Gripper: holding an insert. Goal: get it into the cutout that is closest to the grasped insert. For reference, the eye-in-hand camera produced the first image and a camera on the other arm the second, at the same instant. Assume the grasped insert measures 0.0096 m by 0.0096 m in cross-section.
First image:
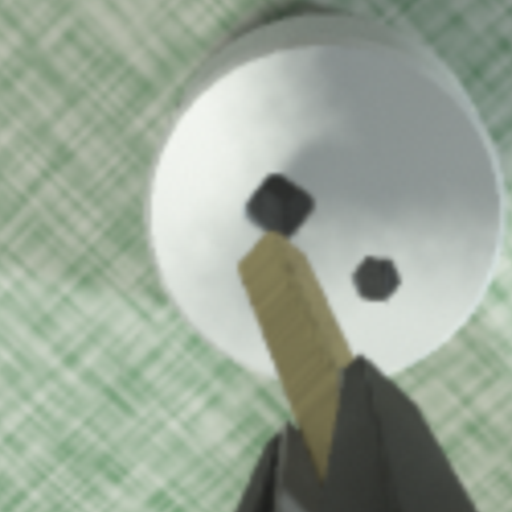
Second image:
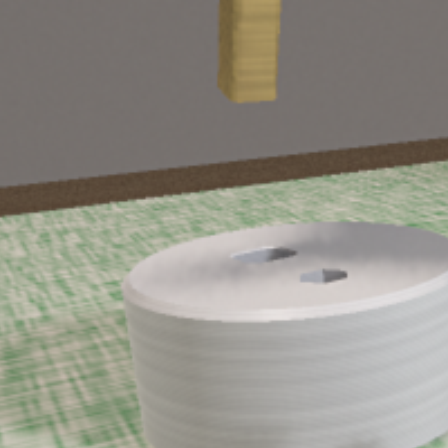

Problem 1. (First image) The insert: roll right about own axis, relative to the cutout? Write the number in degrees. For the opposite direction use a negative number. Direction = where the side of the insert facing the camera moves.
+7
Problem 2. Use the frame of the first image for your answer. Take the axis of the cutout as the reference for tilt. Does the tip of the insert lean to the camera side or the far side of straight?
It leans to the camera side, by 11°.
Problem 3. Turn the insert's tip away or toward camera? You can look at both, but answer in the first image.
away
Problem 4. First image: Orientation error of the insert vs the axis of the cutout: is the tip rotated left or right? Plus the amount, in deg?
left, 15°
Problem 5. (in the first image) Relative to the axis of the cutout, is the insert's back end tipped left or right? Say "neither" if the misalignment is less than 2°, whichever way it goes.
right
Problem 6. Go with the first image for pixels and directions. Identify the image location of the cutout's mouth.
(278, 208)
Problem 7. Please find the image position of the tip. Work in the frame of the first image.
(272, 263)
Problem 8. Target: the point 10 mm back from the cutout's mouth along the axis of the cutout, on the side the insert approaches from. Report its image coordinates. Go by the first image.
(276, 223)
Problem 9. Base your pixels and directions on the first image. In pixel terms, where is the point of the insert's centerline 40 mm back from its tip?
(331, 401)
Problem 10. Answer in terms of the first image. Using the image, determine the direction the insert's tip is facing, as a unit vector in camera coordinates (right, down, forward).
[-0.25, -0.58, 0.78]
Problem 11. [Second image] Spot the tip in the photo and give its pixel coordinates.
(246, 92)
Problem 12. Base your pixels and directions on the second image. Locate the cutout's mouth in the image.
(263, 254)
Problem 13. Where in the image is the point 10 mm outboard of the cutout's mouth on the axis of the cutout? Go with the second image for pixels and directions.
(258, 207)
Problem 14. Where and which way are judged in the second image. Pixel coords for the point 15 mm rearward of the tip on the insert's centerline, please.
(249, 17)
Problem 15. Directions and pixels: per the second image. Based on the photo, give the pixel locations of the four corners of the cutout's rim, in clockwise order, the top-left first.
(228, 254), (273, 245), (299, 254), (252, 264)
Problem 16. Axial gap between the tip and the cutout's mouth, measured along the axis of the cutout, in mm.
33 mm
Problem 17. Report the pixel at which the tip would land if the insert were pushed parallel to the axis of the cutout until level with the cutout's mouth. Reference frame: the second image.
(263, 254)
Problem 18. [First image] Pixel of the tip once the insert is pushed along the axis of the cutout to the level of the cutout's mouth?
(277, 208)
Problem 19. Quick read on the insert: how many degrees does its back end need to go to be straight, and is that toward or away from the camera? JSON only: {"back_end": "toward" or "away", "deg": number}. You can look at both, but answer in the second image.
{"back_end": "away", "deg": 17}
